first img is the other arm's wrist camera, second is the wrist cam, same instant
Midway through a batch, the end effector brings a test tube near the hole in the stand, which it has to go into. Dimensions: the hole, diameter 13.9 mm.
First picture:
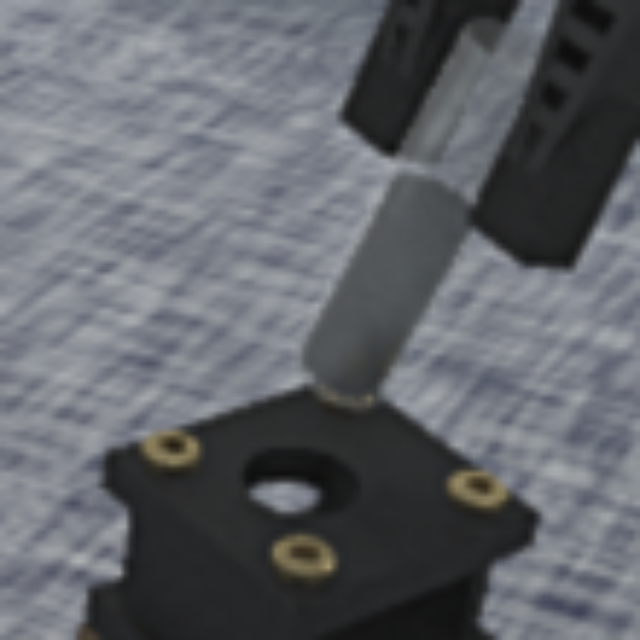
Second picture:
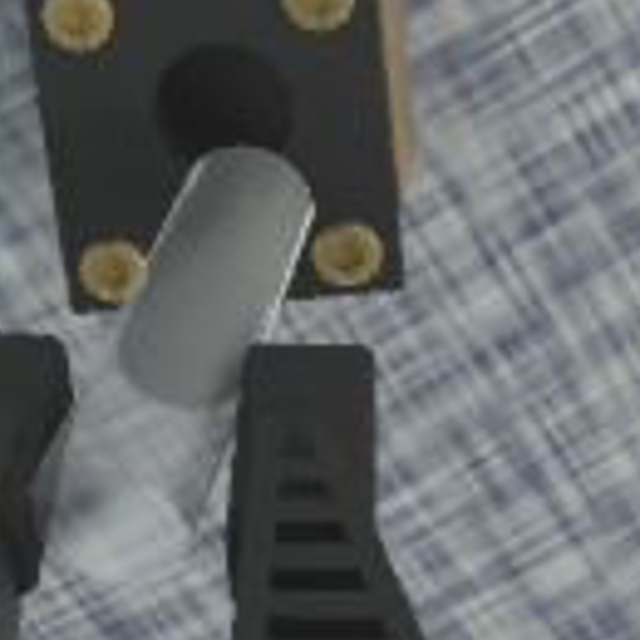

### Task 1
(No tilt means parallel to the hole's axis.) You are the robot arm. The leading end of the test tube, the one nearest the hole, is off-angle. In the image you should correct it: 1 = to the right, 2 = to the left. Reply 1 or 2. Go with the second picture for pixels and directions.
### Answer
2
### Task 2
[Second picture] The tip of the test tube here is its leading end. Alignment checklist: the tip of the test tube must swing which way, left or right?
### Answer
left
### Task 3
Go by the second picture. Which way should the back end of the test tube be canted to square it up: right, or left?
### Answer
It should be canted right.
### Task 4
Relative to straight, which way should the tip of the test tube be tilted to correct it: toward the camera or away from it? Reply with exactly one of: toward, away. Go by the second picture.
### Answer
away
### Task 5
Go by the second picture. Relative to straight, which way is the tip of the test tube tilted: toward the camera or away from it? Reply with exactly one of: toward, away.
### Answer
toward
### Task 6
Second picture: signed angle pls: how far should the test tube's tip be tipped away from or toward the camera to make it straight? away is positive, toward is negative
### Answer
+15°
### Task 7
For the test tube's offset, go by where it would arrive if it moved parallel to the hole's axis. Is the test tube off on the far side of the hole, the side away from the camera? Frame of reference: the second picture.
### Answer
Yes
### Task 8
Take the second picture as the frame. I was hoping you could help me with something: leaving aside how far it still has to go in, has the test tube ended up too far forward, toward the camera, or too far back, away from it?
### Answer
back
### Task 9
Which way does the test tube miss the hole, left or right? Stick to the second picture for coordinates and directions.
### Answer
right
